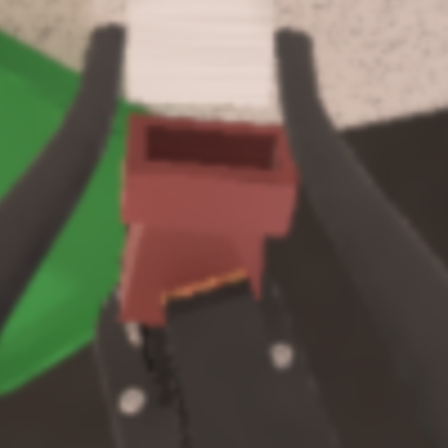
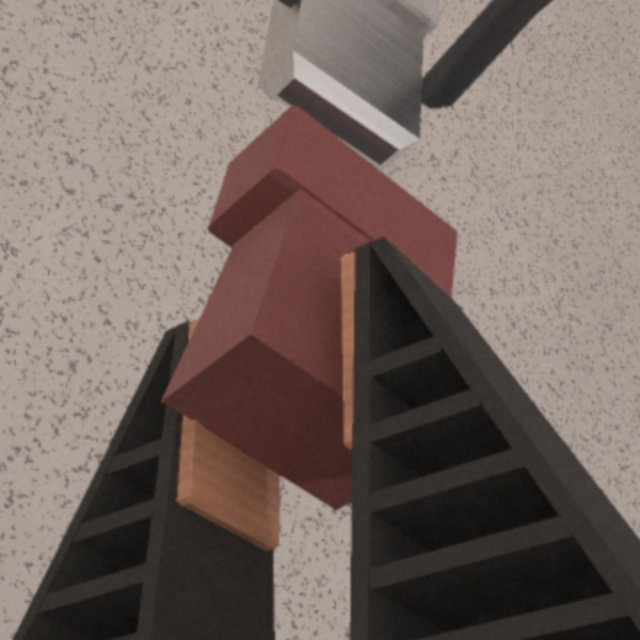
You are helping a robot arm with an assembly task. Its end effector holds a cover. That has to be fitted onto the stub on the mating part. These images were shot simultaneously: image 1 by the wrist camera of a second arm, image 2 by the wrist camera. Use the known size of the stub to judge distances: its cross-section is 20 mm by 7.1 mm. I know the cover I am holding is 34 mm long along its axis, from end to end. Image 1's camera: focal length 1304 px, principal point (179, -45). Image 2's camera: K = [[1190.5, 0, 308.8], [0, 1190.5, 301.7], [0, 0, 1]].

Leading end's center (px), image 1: (212, 147)
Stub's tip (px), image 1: (198, 94)
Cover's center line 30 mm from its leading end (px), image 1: (191, 273)
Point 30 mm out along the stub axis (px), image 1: (195, 230)
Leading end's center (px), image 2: (344, 198)
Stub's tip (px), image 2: (338, 122)
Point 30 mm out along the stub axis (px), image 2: (318, 308)
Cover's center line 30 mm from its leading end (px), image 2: (303, 393)
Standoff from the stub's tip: 11 mm
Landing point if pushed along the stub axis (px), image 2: (350, 134)
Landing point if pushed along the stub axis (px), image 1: (214, 92)

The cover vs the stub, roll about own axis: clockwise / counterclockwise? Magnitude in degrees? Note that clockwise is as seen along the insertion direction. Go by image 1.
Clockwise, 1 degree

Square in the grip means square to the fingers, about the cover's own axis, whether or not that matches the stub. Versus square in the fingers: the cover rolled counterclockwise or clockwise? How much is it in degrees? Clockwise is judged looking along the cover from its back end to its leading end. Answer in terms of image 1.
Counterclockwise, 15 degrees

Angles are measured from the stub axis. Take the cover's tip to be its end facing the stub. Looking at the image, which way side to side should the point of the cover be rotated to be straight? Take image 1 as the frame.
Left

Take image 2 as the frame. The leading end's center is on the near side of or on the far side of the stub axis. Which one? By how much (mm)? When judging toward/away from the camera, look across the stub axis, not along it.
Far side, 2 mm
